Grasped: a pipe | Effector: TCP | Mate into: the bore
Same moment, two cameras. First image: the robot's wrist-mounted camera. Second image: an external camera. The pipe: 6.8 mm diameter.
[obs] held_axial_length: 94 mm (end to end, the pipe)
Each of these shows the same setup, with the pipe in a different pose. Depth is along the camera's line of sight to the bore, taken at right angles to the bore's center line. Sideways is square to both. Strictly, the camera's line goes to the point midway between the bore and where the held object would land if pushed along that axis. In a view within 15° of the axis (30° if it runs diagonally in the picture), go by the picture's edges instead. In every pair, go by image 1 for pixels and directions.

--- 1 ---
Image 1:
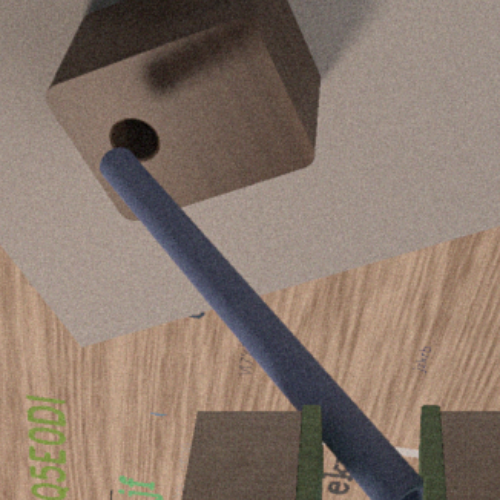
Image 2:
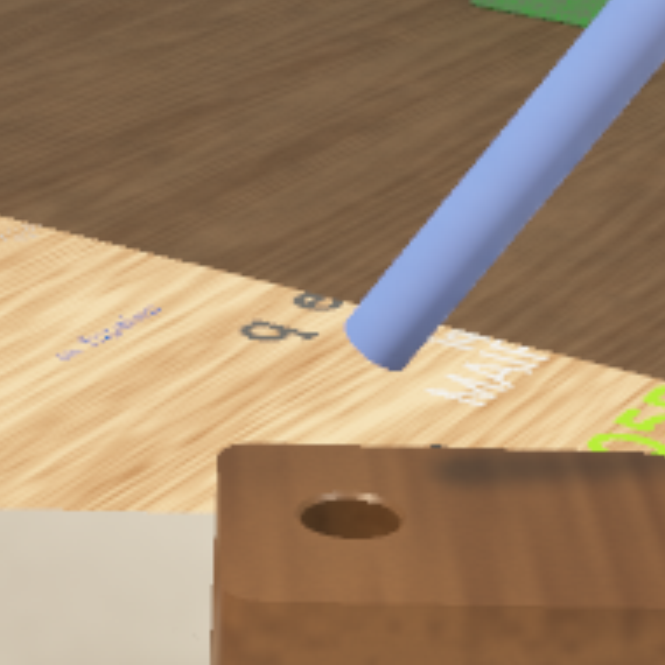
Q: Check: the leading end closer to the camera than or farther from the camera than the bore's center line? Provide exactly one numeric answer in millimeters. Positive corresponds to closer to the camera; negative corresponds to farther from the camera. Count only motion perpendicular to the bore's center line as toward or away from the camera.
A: 3.8

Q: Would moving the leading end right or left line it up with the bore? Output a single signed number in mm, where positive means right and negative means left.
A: 1.6

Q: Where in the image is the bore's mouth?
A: [134, 140]

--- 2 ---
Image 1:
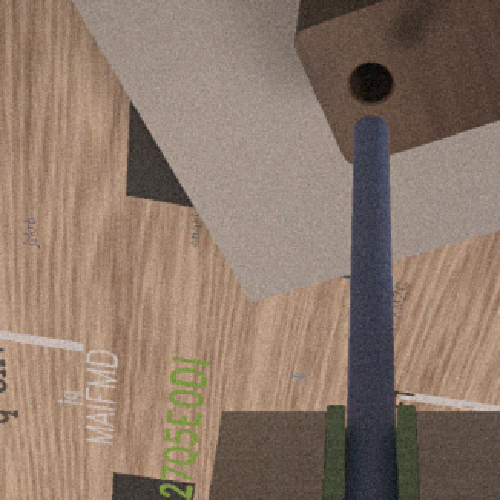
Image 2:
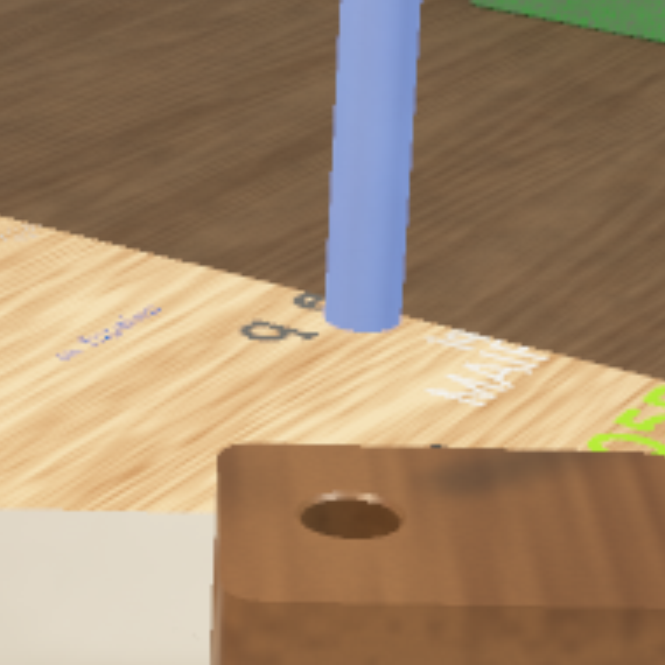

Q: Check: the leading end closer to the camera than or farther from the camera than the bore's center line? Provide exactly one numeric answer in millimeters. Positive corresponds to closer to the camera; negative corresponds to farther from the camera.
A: 0.0

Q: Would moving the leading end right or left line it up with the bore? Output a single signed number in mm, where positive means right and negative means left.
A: 0.0

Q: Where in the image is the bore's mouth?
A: [371, 83]

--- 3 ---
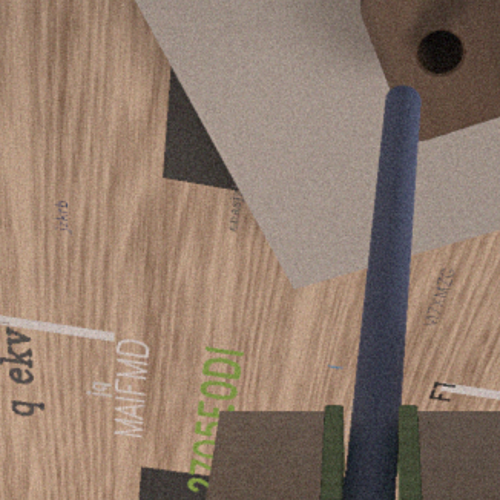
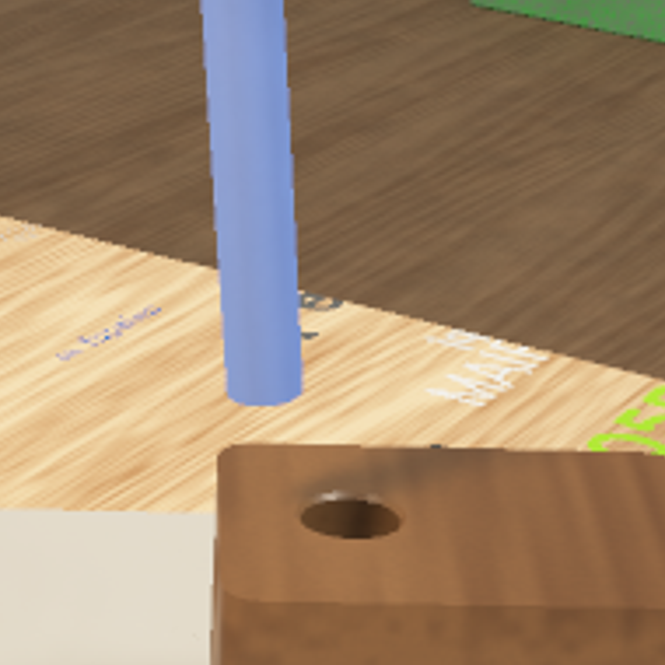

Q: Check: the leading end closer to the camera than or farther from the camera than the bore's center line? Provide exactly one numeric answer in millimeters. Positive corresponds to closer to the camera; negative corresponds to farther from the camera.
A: -2.6

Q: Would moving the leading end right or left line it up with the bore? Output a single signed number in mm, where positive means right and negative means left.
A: 7.9

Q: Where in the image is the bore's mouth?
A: [440, 53]

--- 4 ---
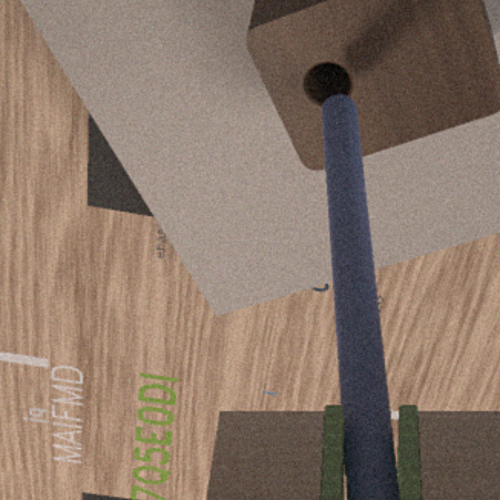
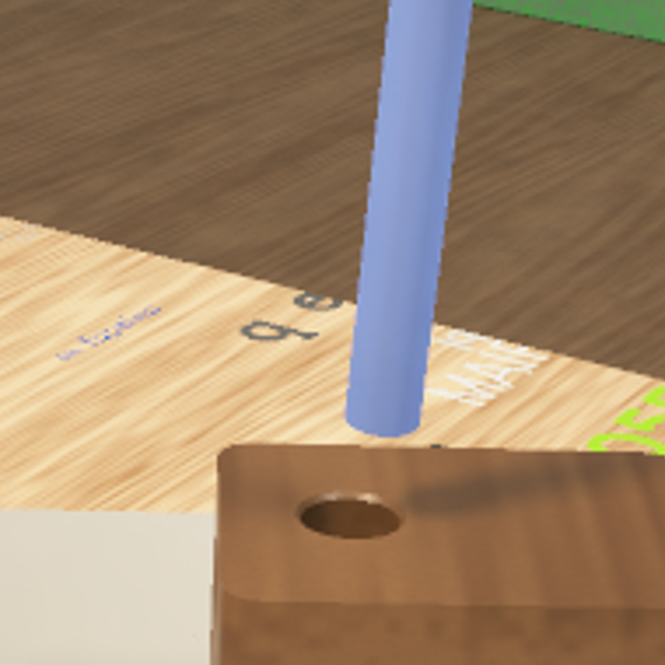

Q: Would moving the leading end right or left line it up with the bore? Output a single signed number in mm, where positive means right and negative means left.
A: -2.4

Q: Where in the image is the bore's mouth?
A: [328, 84]

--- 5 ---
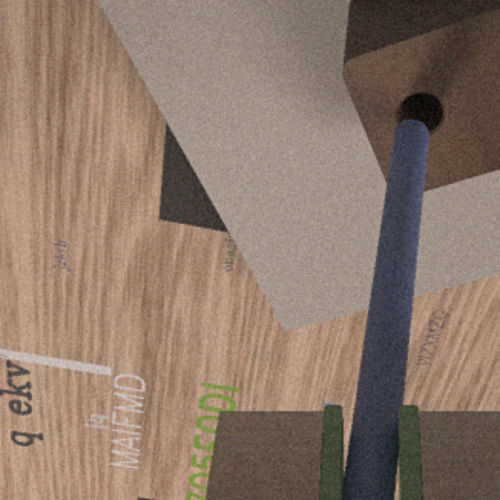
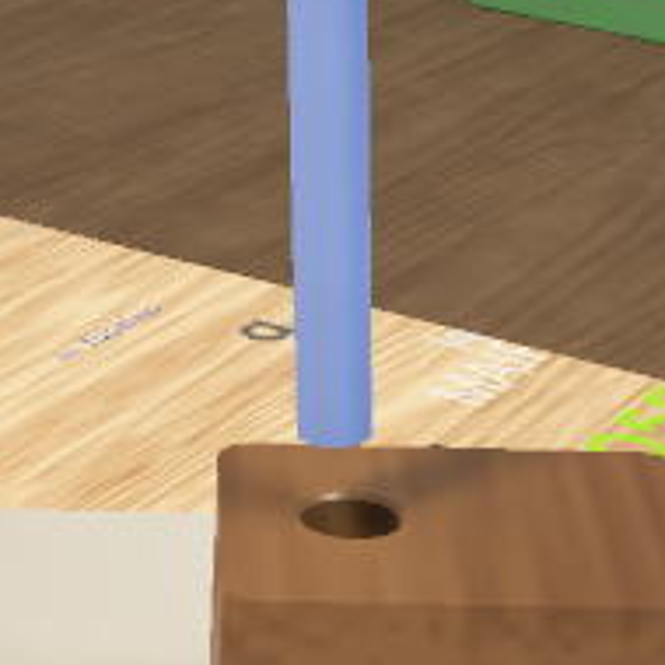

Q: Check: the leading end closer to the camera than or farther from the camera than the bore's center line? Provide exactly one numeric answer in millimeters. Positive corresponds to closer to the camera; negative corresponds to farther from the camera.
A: 0.0

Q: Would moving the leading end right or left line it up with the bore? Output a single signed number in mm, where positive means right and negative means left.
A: 1.9

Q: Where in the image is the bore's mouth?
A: [420, 114]
